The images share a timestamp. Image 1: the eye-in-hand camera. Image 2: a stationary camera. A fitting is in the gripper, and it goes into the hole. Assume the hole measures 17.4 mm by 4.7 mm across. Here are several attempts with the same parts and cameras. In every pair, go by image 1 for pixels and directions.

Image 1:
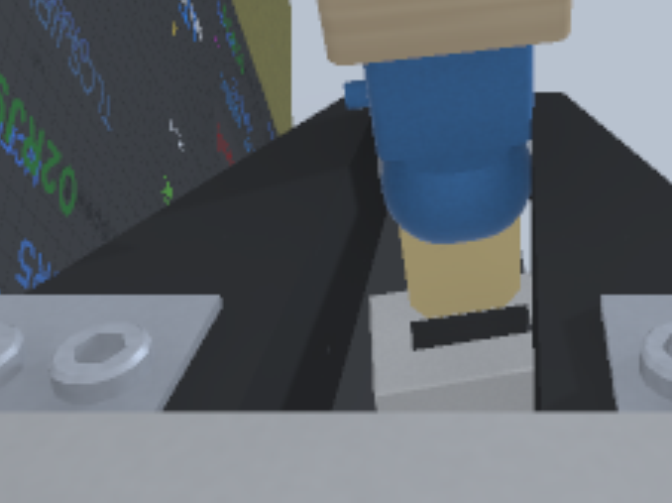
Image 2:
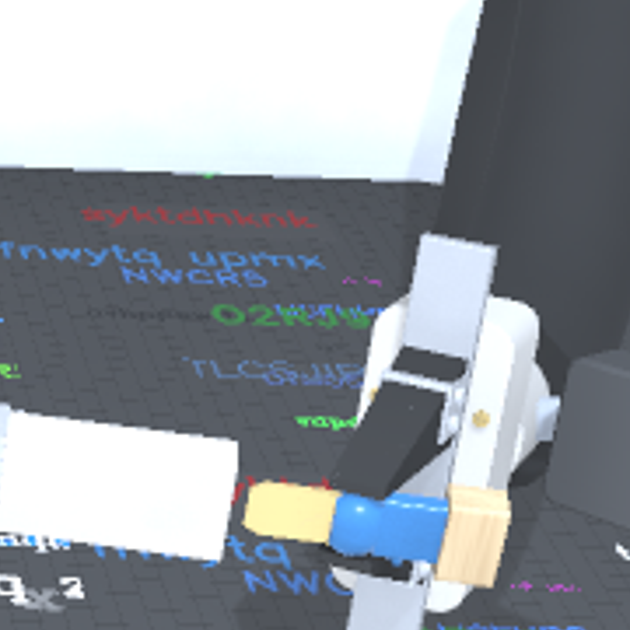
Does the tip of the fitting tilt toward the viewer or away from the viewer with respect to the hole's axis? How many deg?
0.0 degrees

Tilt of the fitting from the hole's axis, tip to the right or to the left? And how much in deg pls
0.0 degrees

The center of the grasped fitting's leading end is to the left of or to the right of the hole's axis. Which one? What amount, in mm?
0.6 mm left

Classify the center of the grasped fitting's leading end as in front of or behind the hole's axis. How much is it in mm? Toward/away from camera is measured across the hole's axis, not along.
0.2 mm behind

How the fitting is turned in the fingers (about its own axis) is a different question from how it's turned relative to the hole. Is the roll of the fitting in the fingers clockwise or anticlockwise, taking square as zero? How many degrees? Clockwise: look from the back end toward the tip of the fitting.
10.1 degrees anticlockwise
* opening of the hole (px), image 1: (471, 326)
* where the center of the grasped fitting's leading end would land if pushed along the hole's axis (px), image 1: (467, 325)

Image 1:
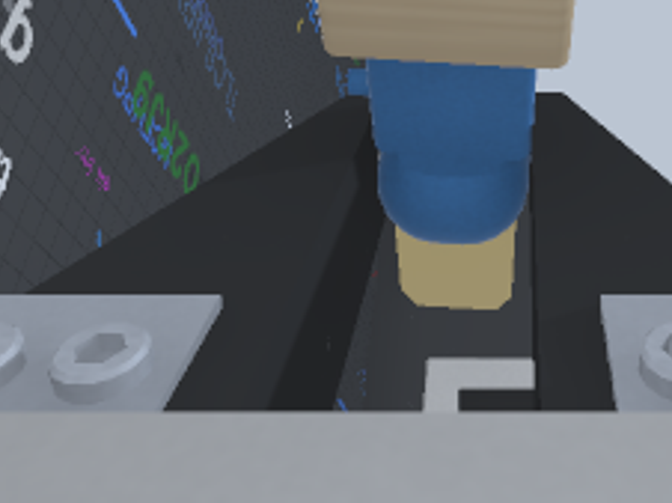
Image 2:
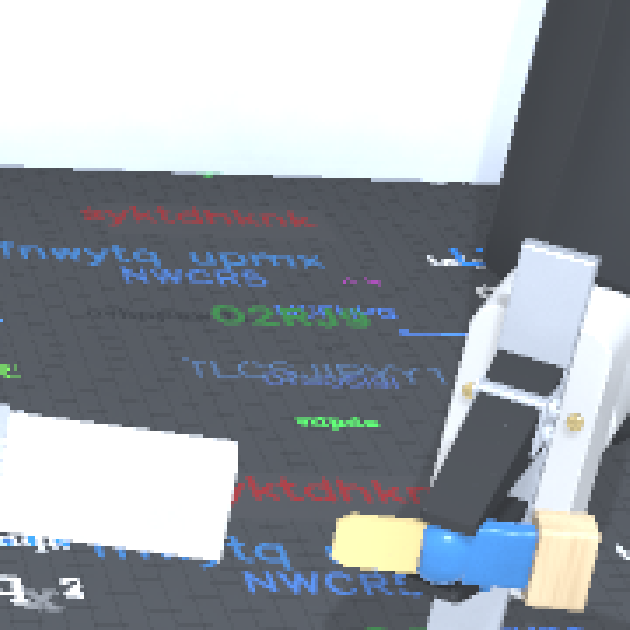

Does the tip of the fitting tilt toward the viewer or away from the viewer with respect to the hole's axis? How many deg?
1.5 degrees away

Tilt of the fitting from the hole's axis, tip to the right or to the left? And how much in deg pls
1.6 degrees left

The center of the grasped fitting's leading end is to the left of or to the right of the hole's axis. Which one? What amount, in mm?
7.6 mm left

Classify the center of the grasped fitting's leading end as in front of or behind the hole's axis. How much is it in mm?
0.2 mm in front

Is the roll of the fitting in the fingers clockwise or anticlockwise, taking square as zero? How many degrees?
2.6 degrees clockwise
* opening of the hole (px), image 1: (510, 402)
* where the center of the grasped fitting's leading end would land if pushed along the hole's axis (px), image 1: (464, 405)
